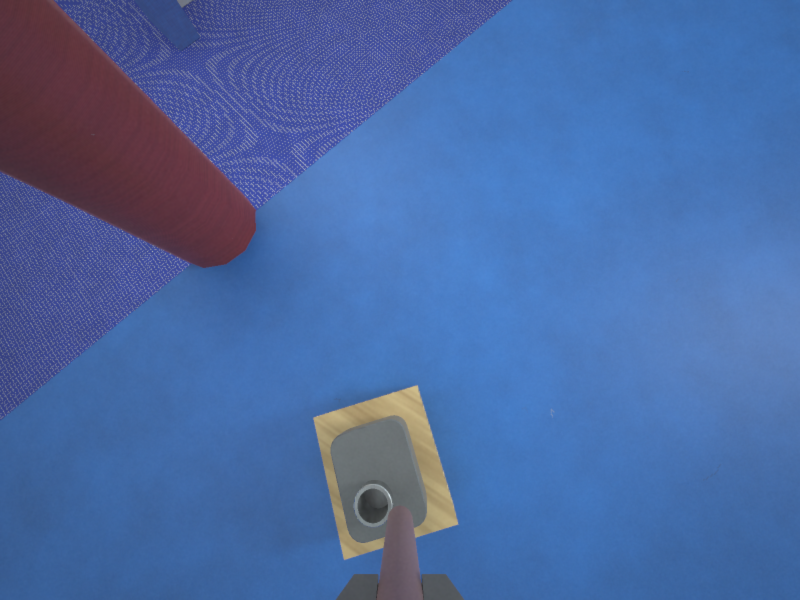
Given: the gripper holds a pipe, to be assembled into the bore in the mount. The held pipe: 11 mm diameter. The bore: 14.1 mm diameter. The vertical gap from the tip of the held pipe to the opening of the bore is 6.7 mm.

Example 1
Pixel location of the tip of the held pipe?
(399, 520)
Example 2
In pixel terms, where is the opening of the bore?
(372, 505)
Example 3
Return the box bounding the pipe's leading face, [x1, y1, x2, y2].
[387, 505, 412, 535]
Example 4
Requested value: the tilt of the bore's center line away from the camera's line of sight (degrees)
20°
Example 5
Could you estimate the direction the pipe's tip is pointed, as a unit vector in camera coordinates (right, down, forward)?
[0.00, 0.36, 0.93]
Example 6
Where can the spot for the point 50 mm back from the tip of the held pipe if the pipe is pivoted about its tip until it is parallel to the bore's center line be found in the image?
(387, 594)
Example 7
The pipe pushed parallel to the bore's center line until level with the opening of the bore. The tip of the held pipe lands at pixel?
(401, 514)
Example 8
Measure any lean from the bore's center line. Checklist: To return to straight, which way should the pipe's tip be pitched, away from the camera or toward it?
The tip should be pitched 8° toward the camera.
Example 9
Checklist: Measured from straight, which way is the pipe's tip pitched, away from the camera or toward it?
The tip is pitched 8° away from the camera.
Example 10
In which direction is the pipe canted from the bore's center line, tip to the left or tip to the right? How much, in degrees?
Left, 2°
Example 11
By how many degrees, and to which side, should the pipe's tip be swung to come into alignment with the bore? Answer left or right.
2 degrees, right
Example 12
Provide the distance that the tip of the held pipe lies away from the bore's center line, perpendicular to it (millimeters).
13 mm
